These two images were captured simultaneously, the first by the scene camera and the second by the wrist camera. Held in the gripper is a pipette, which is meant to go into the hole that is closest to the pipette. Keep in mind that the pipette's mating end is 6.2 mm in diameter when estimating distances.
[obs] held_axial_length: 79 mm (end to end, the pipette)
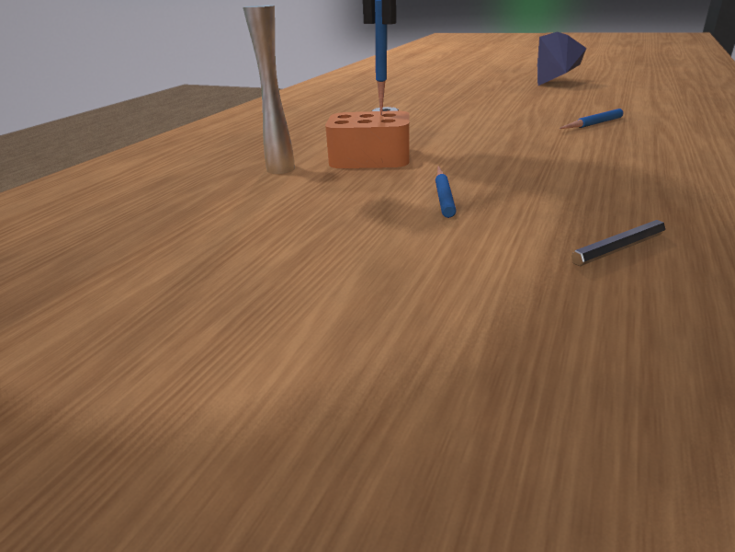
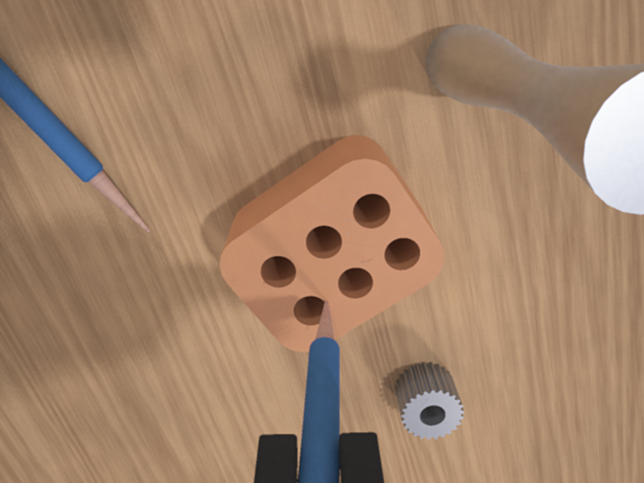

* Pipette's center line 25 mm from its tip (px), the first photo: (381, 81)
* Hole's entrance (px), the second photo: (310, 310)
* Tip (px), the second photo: (326, 302)
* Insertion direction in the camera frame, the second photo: [-0.02, -0.41, 0.91]
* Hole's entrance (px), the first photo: (389, 115)

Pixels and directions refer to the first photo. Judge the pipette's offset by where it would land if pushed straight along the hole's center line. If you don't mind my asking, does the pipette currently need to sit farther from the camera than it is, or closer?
closer

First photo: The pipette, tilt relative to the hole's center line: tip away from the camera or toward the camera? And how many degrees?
Away, 2 degrees

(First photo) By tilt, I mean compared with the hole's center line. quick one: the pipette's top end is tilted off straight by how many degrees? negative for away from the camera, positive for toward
+2°
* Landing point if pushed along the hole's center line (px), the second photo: (326, 302)
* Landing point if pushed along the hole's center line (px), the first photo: (381, 115)
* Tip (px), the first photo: (381, 115)
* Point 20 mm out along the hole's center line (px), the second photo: (310, 347)

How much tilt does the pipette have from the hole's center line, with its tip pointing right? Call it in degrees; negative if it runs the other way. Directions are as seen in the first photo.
-2

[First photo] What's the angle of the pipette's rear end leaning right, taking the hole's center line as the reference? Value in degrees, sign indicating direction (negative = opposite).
2

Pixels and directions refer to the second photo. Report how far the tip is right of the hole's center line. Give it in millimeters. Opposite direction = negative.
5

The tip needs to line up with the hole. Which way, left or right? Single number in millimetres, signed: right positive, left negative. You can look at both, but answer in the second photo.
-5

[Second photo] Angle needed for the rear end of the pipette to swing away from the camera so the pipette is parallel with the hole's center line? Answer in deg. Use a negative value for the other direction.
1
